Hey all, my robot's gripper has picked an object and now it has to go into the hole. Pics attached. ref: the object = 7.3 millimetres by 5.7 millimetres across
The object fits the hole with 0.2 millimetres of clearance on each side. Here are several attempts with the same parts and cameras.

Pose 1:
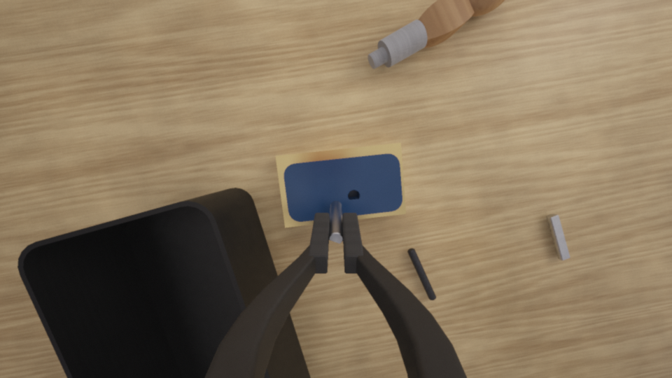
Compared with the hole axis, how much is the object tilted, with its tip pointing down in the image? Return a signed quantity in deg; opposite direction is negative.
-17

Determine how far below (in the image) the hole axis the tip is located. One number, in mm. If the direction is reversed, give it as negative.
6

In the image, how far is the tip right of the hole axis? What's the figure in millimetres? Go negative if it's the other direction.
-12

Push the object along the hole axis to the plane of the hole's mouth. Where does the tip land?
(335, 205)

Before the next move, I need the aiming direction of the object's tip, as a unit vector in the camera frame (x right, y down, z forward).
[0.00, -0.39, 0.92]

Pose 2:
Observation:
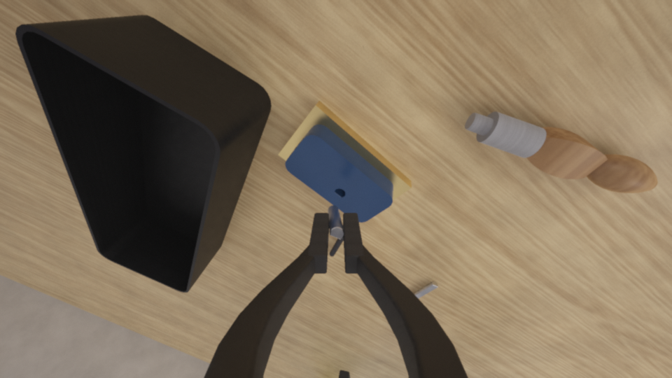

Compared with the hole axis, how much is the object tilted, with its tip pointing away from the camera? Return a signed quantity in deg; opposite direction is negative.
30

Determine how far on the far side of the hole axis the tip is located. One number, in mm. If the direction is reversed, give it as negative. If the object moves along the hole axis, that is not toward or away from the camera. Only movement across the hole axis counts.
-1

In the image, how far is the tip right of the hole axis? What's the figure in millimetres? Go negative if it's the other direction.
-1

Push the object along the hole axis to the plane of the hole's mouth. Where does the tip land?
(339, 191)

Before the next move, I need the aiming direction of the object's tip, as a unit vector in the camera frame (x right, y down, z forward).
[-0.06, -0.23, 0.97]

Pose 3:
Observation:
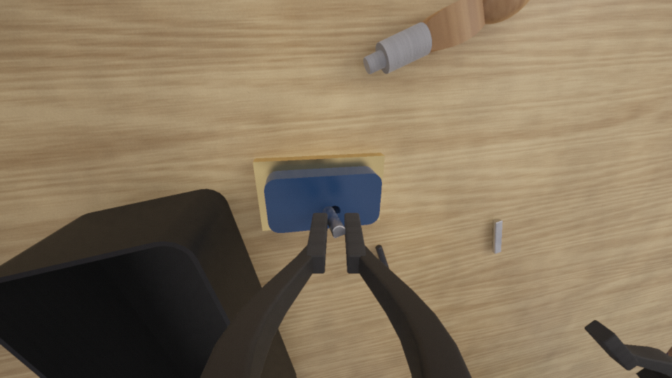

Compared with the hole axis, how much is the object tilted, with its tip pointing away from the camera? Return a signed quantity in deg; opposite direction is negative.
11

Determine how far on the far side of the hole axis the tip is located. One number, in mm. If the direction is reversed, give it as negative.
-3

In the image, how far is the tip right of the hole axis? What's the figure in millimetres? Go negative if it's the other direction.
-4

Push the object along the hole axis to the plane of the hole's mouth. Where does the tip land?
(327, 209)

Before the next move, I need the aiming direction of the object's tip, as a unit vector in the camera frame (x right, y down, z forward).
[-0.18, -0.20, 0.96]

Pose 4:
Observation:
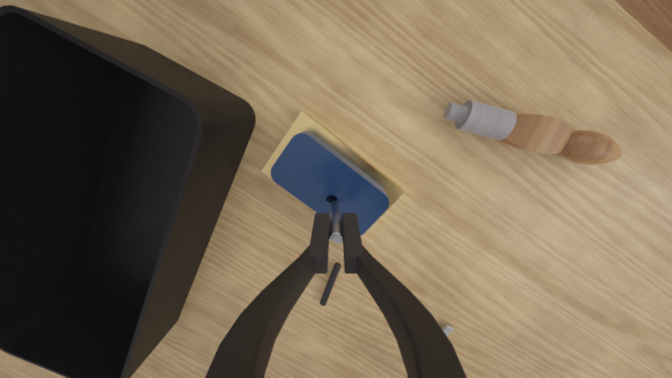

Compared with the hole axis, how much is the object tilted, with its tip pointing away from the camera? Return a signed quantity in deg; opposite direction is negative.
-3

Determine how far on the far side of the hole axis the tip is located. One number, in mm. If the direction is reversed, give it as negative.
2

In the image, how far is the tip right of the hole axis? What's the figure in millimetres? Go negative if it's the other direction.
4

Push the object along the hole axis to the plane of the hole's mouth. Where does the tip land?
(336, 204)

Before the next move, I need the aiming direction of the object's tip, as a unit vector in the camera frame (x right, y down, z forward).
[0.00, -0.39, 0.92]

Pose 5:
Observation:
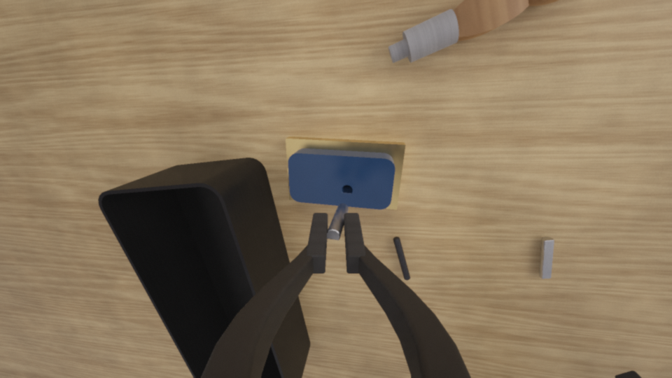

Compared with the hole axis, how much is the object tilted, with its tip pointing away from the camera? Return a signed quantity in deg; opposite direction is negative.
4

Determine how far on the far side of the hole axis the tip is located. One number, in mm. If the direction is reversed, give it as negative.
4

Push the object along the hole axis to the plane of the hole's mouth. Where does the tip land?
(346, 195)

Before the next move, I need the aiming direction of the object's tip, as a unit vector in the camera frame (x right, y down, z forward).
[0.16, -0.30, 0.94]

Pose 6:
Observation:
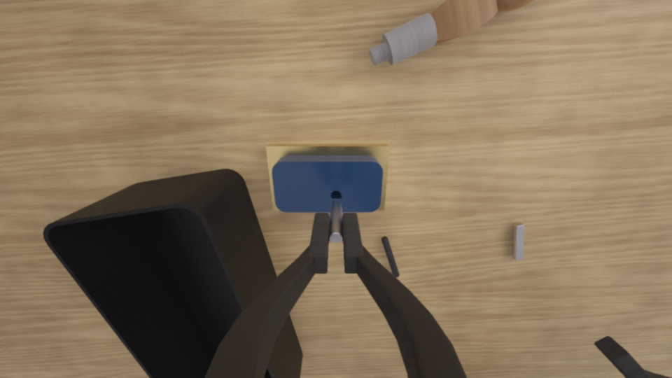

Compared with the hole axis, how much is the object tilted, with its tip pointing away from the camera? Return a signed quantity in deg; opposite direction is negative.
0

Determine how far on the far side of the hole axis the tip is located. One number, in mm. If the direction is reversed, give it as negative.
0

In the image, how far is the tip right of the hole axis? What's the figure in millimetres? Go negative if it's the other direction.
0

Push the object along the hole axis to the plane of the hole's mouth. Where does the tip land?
(336, 196)

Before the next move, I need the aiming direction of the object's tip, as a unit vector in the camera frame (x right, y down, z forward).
[0.00, -0.39, 0.92]

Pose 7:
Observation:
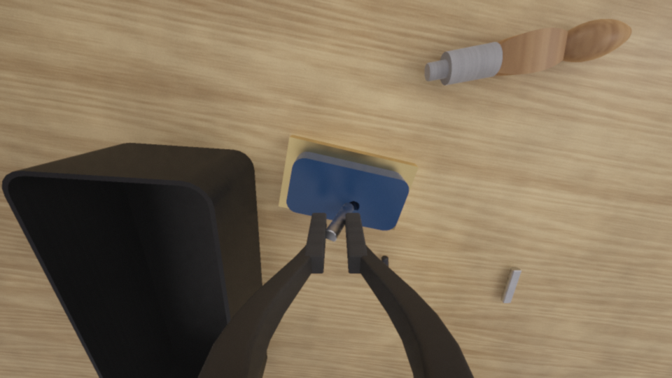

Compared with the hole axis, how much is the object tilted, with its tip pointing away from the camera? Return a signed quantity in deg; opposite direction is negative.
5

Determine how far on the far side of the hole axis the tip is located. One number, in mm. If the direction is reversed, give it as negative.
-1

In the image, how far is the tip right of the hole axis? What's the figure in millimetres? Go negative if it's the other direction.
-3

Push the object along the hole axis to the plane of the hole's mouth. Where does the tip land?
(348, 205)

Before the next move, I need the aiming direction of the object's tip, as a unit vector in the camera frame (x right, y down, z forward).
[0.30, -0.33, 0.90]

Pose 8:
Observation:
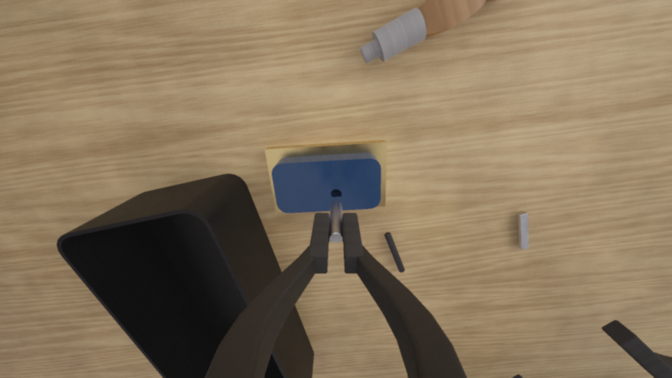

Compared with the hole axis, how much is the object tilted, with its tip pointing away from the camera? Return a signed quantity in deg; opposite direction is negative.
0

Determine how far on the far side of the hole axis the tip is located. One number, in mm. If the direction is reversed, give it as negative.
0

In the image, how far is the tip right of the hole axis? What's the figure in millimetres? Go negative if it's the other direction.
0

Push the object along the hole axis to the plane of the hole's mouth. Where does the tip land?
(336, 194)

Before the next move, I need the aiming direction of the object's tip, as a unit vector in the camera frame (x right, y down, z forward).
[0.00, -0.39, 0.92]
